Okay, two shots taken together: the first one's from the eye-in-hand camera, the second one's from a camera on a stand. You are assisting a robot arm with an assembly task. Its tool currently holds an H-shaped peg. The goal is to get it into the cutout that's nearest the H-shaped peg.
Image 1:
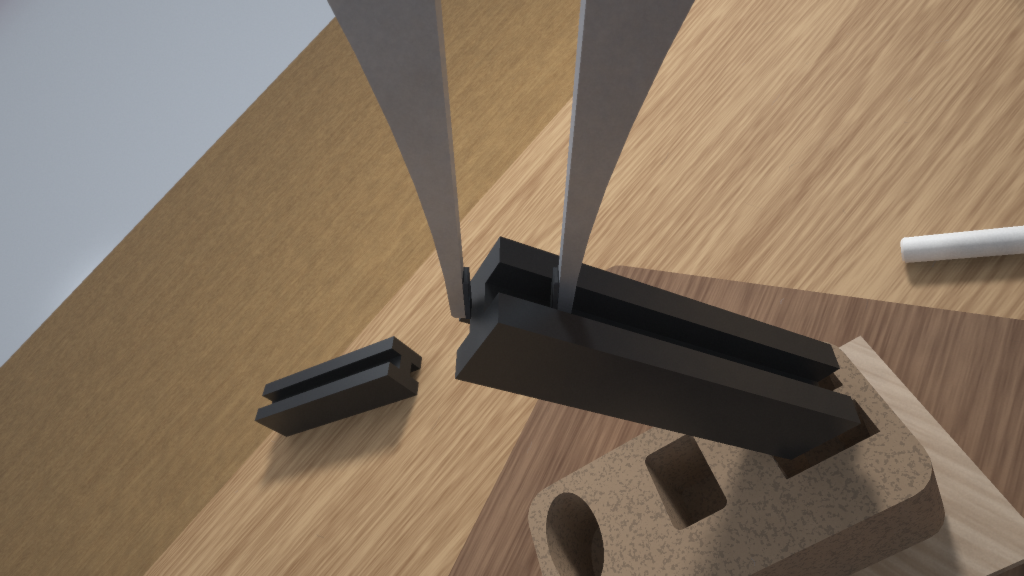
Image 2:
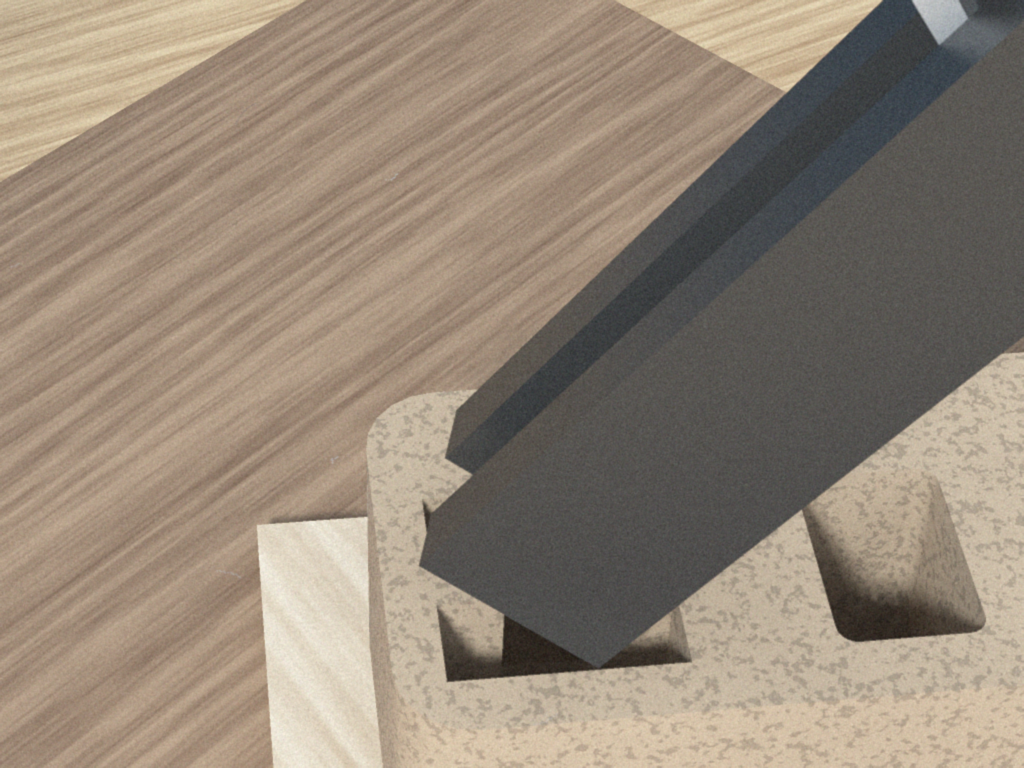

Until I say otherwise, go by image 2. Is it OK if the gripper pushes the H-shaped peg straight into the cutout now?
Not yet. Swing the H-shaped peg's top 32.5° left and 3.4° to the far side, pivoting on its tip. Twist it 16.1° counterclockwise, as seen from its top. Shift the H-shaped peg 4 mm right. Then push it straight in.
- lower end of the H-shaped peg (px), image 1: (811, 402)
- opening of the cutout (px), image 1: (804, 415)
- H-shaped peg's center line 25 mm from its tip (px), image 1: (757, 387)
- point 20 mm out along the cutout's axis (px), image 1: (791, 392)
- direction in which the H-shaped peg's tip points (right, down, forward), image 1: [0.91, 0.27, 0.33]
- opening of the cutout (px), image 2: (553, 578)
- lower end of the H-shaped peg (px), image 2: (526, 536)
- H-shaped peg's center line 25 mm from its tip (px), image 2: (625, 450)
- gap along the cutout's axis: 9 mm
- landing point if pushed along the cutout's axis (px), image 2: (523, 575)
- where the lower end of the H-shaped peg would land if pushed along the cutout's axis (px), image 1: (816, 412)
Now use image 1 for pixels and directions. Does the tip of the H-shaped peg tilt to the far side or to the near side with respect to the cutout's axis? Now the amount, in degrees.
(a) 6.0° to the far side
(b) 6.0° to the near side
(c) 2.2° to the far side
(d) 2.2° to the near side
b
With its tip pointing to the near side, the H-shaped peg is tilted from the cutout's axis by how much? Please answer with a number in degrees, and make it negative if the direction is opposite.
6.0
